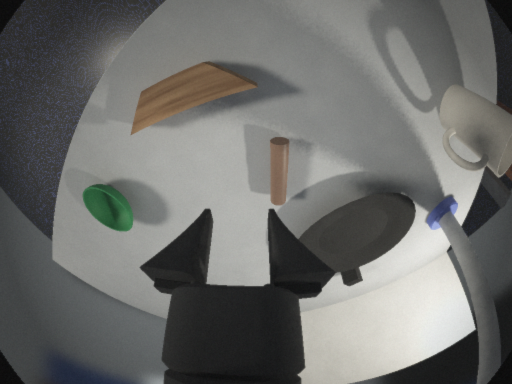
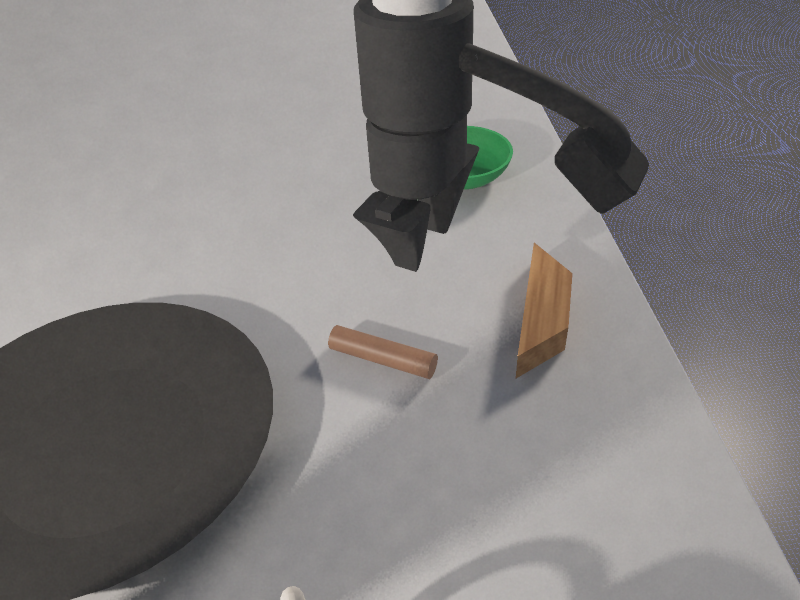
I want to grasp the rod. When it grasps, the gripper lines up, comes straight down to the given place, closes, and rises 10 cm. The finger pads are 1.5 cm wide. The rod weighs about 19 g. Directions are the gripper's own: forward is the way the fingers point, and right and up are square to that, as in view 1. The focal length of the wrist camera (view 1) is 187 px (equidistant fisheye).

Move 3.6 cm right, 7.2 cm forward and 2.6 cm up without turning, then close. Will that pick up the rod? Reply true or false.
true

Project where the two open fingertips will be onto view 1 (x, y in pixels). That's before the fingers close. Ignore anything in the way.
(259, 138) and (301, 139)

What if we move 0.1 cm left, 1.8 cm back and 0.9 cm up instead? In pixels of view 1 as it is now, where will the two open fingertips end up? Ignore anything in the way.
(204, 226) and (268, 227)

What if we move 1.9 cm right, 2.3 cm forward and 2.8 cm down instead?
(241, 217) and (285, 216)

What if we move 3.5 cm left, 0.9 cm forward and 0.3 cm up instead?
(171, 202) and (221, 202)

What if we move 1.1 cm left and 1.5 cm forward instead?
(201, 200) and (252, 201)
